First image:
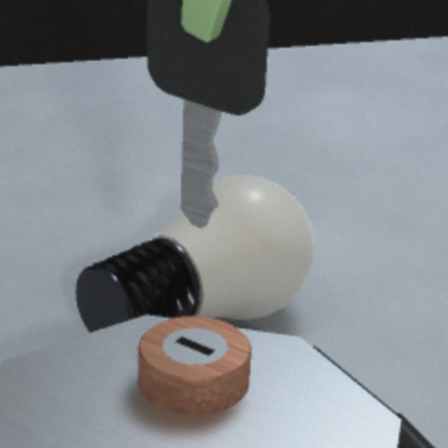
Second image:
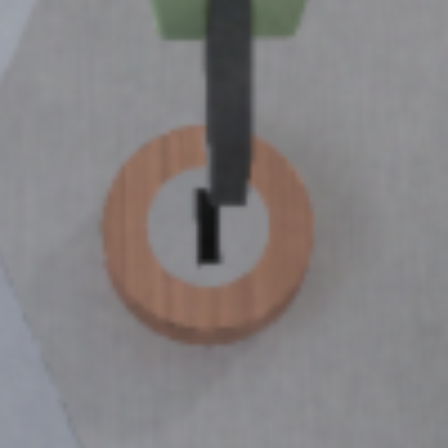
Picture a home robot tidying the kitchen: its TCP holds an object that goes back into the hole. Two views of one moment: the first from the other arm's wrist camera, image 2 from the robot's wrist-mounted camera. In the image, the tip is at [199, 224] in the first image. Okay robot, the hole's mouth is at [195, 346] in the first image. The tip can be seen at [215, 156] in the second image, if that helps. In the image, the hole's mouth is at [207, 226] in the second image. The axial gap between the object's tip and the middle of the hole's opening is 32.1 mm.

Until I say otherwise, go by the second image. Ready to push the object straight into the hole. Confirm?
Yes. It's lined up and straight, so slide it straight in.
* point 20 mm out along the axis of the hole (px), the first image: [197, 271]
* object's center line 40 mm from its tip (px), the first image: [205, 55]
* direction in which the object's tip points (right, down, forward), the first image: [-0.06, 0.88, 0.48]
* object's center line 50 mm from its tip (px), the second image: [227, 2]
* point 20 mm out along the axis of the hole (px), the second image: [210, 186]
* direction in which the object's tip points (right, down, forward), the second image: [-0.01, 0.31, 0.95]
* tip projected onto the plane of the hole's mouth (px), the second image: [210, 224]
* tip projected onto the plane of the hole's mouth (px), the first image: [195, 347]
